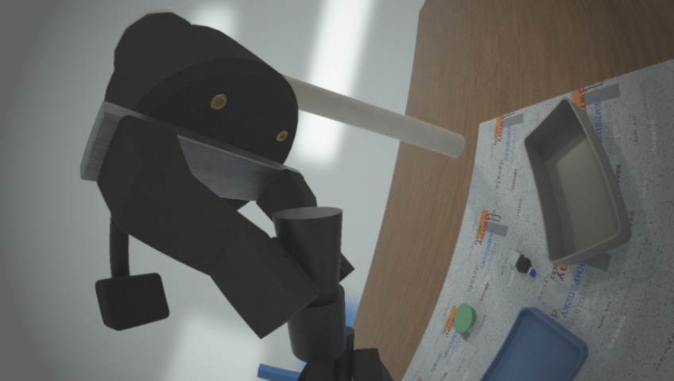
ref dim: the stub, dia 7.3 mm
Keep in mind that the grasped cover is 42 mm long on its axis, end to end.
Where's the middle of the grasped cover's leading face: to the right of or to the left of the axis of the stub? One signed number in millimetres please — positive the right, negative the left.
-8.4

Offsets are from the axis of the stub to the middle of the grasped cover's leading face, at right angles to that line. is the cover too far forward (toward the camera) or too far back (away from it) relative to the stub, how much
too far forward, 14.2 mm

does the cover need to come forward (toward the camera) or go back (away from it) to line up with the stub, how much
back, 14.2 mm

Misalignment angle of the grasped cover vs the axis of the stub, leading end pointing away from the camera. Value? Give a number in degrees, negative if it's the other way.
+5.5

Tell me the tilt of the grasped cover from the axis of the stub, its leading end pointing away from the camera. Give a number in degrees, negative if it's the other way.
+5.5

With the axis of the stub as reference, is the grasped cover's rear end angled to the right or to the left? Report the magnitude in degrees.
Left, 2.9°

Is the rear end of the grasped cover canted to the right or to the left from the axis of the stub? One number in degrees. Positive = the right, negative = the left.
-2.9
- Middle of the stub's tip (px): x=344, y=330
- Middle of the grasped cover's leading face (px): x=318, y=346
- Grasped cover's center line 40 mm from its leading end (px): x=307, y=220
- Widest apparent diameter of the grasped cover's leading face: 55 px
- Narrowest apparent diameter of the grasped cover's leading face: 34 px
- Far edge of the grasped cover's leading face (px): x=320, y=330
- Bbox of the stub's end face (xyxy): [334, 325, 354, 336]
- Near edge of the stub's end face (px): x=344, y=336
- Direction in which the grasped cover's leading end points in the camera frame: [0.05, 0.99, 0.09]
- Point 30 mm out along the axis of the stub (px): x=345, y=252
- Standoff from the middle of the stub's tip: 2.9 mm
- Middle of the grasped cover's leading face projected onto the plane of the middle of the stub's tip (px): x=319, y=353
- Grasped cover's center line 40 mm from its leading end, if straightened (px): x=317, y=218
